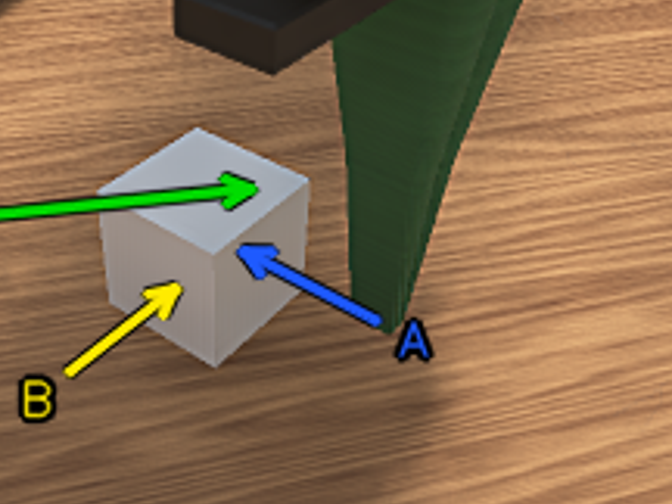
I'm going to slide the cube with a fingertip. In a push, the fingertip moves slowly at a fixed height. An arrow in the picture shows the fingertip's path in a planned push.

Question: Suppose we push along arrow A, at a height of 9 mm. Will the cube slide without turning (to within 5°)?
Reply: No.

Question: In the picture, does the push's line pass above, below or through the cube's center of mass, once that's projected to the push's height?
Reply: Above it

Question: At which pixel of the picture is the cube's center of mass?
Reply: (205, 243)

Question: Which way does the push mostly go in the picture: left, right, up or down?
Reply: left
